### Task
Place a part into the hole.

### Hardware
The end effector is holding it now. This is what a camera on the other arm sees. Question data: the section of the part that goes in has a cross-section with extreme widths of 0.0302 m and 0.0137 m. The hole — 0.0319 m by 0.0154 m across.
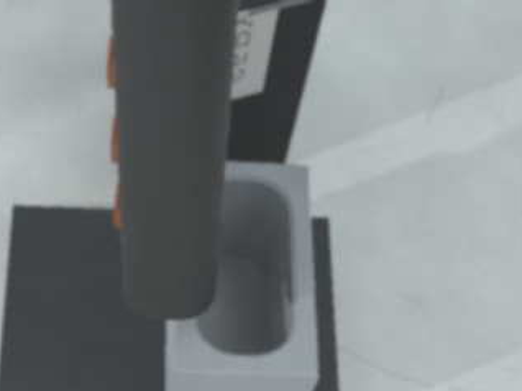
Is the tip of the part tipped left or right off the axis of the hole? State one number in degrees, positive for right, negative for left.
4

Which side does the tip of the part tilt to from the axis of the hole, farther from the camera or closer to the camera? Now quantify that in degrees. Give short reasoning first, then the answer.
If it were straight, the part would be seen about 32° from end-on
It's seen about 40° from end-on
Its upper end leans 40 - 32 = 8° farther from the camera, so its tip points closer to the camera
So: closer, 8°

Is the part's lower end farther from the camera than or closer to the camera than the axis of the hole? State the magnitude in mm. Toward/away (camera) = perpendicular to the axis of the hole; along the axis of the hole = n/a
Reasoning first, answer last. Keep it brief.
Tip at (171, 246), hole at (244, 262)
Gap along the axis ≈ 4.4 mm
Pushed straight in, it lands at (170, 261)
Its miss has a component of 10.9 px closer to the camera
Scale that way ≈ 5.46 px/mm
Offset = 10.9 / 5.46 = 2.0 mm
So: closer, 2.0 mm
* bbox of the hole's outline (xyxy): [195, 178, 293, 352]
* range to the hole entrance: 16.4 cm
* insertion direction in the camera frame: [-0.06, 0.39, 0.92]
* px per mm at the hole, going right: 6.3
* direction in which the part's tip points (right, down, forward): [-0.02, 0.53, 0.85]
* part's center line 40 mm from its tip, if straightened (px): (189, 67)
